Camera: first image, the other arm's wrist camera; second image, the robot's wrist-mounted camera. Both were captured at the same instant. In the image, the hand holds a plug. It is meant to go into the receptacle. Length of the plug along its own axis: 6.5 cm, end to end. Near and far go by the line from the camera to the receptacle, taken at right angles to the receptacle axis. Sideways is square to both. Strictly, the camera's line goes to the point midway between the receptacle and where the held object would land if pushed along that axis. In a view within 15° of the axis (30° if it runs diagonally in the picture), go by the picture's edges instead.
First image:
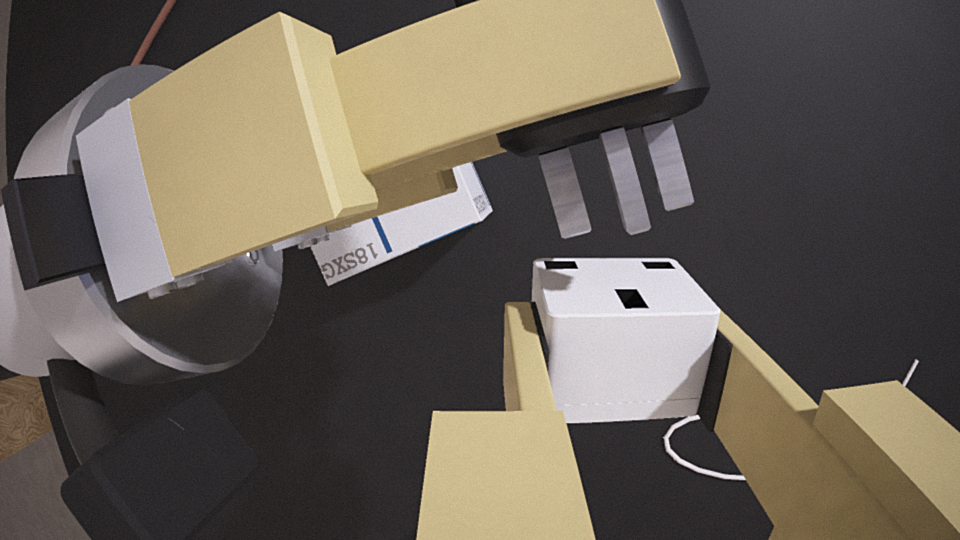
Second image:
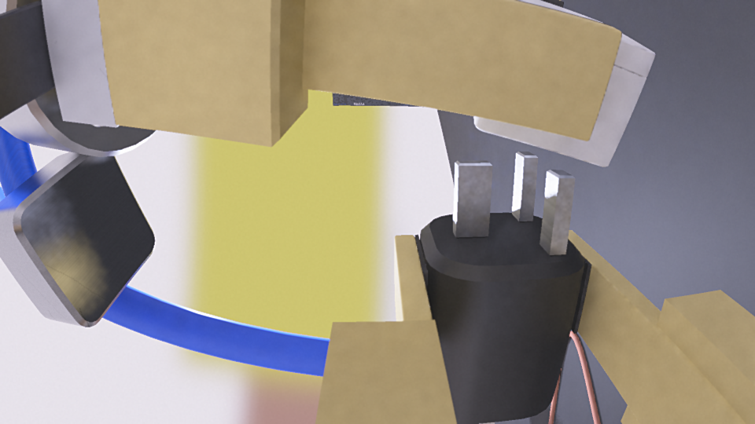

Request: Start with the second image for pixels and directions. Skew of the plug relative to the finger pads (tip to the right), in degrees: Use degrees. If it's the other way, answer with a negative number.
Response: 0

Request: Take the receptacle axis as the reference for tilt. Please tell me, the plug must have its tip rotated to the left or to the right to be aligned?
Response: To the right.

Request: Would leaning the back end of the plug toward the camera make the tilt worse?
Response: Yes

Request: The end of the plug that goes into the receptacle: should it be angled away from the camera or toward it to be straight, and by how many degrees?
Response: Toward the camera, 13°

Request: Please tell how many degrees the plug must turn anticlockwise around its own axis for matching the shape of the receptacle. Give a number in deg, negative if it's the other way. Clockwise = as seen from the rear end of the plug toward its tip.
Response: 9

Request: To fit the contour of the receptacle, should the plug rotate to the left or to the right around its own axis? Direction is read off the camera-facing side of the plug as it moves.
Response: left
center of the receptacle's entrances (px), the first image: (621, 282)
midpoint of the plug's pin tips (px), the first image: (633, 225)
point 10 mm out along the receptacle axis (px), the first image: (626, 235)
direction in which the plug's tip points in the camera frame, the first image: [0.29, 0.95, 0.13]
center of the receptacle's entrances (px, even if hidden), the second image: (532, 116)
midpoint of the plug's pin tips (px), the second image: (504, 161)
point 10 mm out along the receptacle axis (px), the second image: (518, 155)
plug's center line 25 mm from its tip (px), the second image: (497, 260)
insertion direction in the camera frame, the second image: [0.16, -0.79, -0.59]
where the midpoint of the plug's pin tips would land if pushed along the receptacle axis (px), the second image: (522, 112)
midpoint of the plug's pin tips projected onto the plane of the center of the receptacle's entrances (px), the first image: (626, 287)

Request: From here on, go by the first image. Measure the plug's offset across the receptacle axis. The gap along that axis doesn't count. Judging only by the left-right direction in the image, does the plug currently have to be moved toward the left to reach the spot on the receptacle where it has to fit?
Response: Yes

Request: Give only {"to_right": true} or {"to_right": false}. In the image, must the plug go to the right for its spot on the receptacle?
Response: {"to_right": false}
